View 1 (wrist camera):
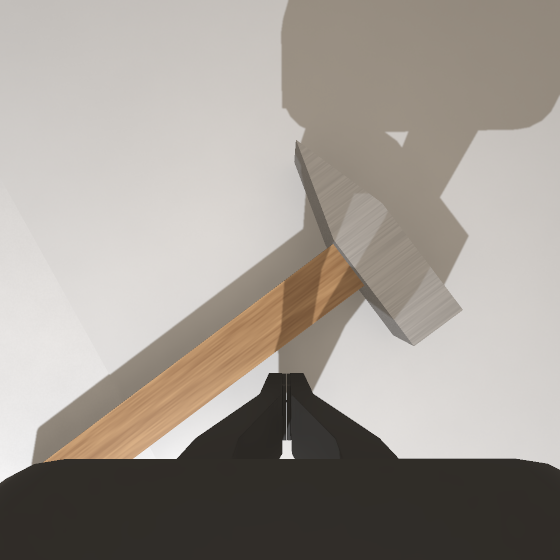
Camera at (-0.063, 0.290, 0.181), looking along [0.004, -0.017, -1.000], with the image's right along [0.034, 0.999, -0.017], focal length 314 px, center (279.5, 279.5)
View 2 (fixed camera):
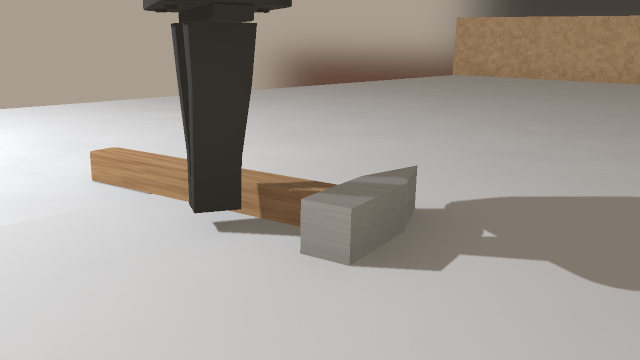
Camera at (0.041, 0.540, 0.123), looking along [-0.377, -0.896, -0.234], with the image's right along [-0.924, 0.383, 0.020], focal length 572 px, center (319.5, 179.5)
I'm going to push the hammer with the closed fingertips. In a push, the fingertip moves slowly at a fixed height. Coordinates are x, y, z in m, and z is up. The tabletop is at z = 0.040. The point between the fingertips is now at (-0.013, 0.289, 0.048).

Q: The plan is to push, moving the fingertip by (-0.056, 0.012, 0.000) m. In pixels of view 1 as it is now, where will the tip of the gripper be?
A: (311, 264)

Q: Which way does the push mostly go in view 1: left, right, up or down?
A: up

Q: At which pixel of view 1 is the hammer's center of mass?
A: (350, 270)

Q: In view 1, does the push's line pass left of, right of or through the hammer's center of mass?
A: Left of it

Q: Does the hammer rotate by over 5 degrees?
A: Yes.
